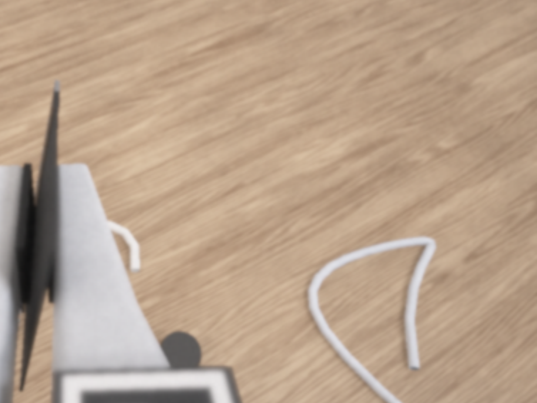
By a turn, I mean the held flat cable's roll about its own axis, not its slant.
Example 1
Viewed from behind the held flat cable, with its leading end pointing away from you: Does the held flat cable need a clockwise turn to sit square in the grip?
No

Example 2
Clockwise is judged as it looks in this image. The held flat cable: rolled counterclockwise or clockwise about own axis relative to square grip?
Clockwise

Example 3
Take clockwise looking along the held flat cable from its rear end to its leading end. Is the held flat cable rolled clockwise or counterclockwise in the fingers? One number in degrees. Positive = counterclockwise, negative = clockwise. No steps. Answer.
-12

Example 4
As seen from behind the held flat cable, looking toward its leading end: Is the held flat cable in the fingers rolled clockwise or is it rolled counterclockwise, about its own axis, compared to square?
Clockwise
